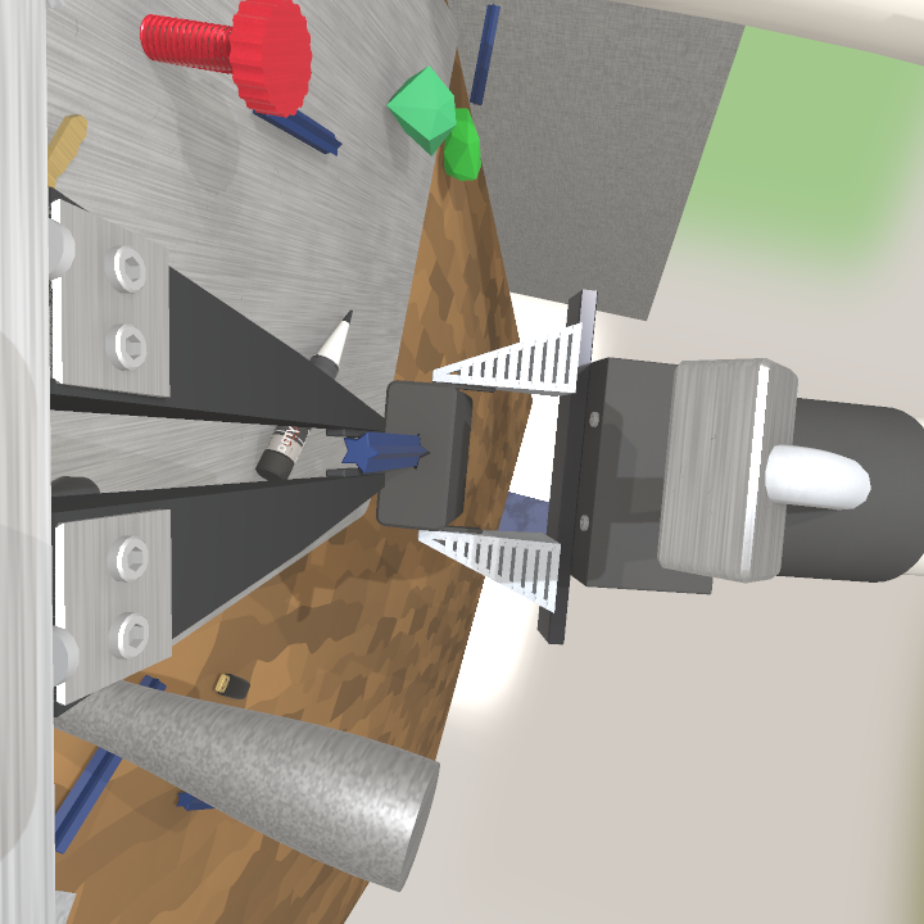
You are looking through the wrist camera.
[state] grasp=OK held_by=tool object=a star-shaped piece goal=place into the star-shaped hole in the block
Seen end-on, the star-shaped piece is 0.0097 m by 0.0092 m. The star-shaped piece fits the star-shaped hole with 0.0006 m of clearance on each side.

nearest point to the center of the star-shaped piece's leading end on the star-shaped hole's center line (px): (411, 451)
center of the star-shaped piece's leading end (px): (413, 450)
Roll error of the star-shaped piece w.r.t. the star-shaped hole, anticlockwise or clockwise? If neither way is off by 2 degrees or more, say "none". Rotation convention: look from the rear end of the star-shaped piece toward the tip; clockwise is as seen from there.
none
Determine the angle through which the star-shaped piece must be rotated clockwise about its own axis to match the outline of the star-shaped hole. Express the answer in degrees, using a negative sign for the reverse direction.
0
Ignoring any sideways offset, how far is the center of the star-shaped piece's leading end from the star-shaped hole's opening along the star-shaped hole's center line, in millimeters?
Unclear when looking along the axis: about 0 to 7 mm. A look from the side would help.
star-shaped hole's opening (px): (411, 451)
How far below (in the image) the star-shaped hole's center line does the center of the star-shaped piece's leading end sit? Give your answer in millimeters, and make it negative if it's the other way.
-0.3
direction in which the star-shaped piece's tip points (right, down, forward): [0.13, -0.02, 0.99]
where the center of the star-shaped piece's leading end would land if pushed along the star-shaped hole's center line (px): (413, 450)
